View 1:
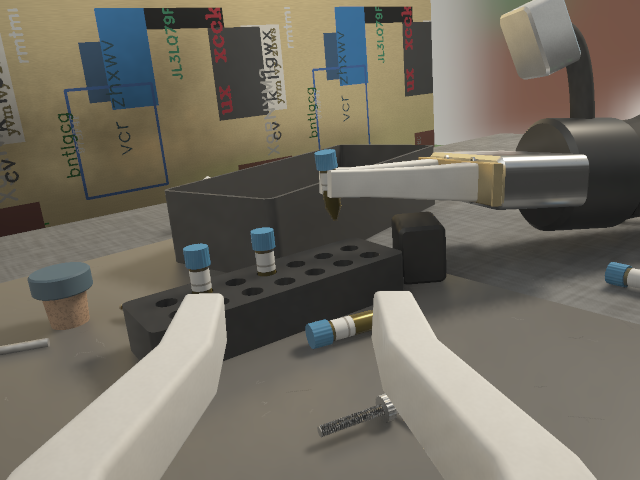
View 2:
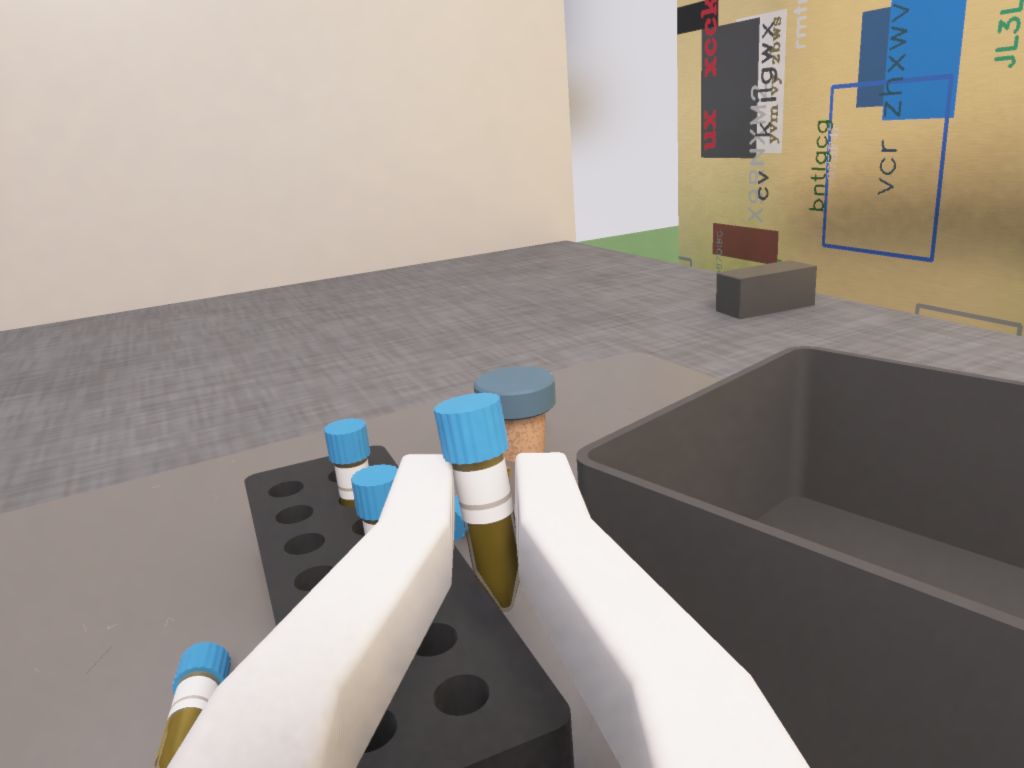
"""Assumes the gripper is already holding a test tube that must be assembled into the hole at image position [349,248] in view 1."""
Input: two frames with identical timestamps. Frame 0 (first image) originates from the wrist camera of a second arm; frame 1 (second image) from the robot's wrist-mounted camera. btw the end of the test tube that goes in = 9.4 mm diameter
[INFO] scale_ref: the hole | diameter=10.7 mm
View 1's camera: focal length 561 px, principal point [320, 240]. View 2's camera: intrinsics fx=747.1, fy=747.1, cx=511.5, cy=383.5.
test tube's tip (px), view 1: [335, 220]
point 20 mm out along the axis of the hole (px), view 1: [346, 214]
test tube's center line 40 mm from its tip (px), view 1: [324, 153]
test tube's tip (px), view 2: [506, 608]
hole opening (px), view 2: [461, 694]
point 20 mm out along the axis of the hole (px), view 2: [449, 604]
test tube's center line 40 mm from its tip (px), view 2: [467, 405]
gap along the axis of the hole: 14.8 mm
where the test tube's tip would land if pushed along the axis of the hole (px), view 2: [512, 672]
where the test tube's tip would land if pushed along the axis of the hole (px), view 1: [337, 244]
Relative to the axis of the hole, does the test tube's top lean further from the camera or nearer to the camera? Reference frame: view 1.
nearer
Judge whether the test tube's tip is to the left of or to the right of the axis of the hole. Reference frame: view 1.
left
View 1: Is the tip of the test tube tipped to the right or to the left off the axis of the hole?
right
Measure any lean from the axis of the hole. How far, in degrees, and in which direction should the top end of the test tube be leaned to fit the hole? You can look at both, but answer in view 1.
3.9° to the right
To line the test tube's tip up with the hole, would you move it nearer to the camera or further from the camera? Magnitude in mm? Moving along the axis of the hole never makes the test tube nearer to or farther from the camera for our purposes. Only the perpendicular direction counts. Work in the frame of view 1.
nearer, 8.5 mm
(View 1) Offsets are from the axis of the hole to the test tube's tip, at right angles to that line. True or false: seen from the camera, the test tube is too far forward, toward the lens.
False
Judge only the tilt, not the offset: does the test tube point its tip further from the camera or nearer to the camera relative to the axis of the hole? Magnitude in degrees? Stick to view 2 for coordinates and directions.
nearer, 5.7°
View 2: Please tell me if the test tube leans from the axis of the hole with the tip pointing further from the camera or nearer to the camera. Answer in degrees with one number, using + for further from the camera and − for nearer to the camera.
-5.7
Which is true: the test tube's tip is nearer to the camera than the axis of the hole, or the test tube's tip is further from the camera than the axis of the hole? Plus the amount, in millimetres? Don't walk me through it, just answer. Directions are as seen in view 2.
further, 3.7 mm
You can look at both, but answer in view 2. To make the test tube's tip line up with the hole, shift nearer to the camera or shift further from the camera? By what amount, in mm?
nearer, 3.7 mm
